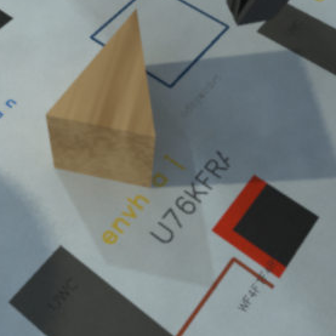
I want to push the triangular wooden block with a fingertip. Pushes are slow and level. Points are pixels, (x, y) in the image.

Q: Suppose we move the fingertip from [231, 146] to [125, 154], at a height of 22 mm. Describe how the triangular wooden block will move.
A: It slides, and turns clockwise by about 35° (seen from above).
